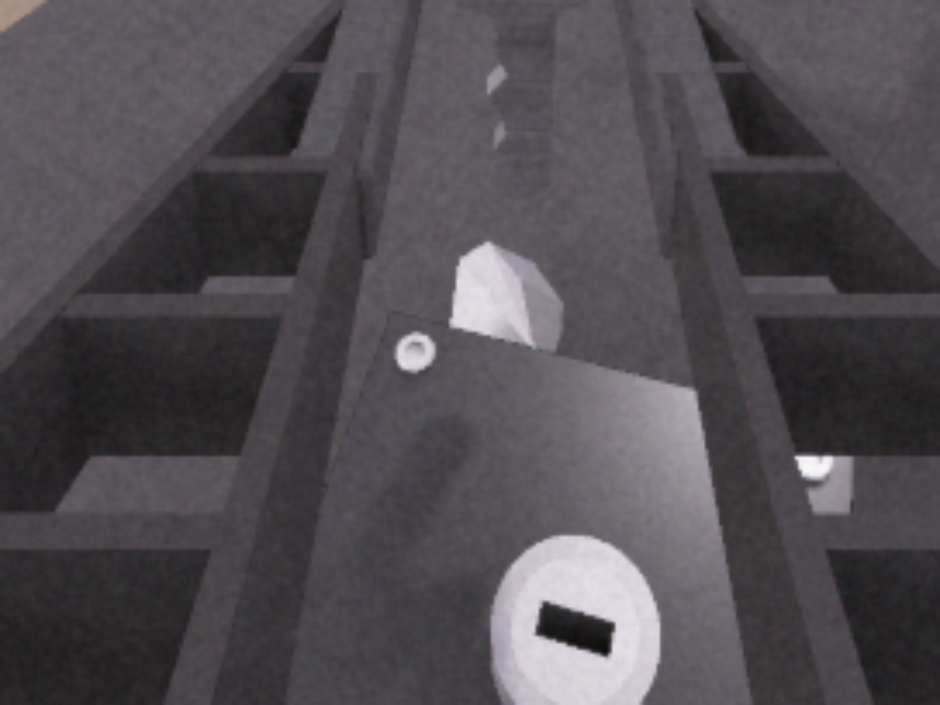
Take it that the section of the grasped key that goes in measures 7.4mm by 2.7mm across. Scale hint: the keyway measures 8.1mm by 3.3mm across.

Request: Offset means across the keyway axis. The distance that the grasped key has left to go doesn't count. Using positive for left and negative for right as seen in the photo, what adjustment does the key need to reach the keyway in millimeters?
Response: -8 mm

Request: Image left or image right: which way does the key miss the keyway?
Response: Image left

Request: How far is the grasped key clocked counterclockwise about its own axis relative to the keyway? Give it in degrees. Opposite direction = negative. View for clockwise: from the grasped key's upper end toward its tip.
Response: 15

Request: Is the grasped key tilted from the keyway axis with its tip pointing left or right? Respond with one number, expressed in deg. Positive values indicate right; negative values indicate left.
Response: 0

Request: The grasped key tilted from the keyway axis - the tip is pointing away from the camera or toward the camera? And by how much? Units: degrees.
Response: 0°

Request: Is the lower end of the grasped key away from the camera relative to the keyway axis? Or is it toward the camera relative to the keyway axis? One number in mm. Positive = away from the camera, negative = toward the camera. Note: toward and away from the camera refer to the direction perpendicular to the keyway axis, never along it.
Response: 39

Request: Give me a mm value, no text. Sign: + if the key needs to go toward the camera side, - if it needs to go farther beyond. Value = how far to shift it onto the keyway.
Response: 39

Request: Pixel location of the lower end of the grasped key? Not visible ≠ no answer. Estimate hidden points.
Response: [518, 190]

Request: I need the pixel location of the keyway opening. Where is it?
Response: [575, 628]

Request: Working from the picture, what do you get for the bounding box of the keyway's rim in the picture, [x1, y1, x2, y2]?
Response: [534, 599, 616, 659]

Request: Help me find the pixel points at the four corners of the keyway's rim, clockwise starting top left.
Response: [541, 599], [616, 622], [609, 659], [534, 635]

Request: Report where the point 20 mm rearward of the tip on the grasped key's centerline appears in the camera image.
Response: [518, 83]

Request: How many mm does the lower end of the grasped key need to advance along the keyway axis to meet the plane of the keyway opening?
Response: Can't tell exactly when looking along the axis: probably 12 to 26 mm. A side view would help.

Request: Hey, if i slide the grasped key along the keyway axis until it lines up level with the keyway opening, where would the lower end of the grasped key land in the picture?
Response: [518, 285]
